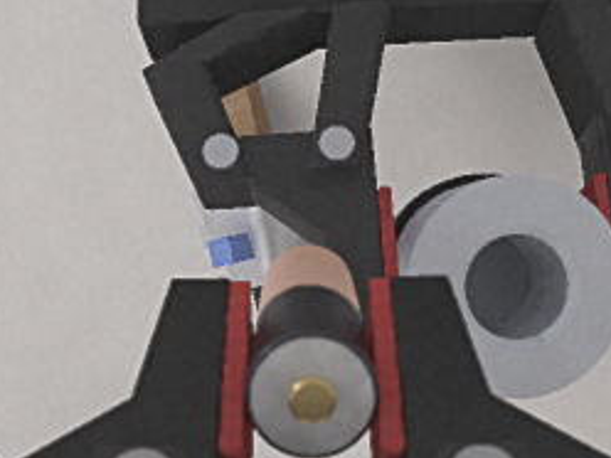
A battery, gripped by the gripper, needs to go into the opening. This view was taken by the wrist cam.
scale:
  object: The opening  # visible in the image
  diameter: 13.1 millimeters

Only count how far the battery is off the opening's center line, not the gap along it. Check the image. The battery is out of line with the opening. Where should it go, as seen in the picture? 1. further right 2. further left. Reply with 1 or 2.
1
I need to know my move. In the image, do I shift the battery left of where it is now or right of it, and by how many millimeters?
Right of it, 26 mm
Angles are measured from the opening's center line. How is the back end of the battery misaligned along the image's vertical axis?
Tilted down
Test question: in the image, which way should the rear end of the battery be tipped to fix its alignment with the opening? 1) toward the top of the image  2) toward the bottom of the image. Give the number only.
1
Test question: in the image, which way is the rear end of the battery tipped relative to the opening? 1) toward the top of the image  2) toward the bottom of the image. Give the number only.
2
